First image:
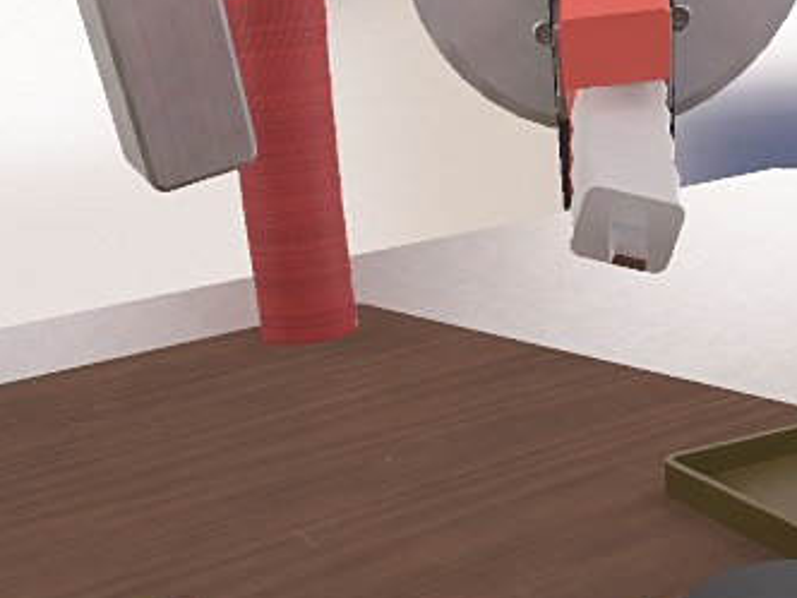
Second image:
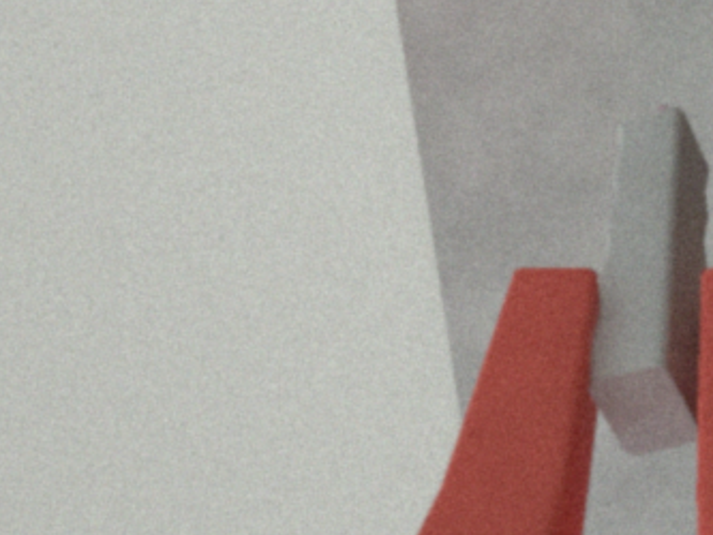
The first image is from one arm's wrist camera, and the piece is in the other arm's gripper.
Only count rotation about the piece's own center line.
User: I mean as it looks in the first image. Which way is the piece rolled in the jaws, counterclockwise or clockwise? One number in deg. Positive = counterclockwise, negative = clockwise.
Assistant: -19

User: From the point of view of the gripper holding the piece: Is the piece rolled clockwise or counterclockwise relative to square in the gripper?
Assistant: counterclockwise

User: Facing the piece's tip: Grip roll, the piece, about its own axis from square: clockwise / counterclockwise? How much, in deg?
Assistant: clockwise, 19°

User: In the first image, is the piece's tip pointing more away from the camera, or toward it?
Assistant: toward

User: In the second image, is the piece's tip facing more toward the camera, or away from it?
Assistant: away

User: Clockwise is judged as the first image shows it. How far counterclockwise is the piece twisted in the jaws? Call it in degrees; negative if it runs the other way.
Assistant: -19
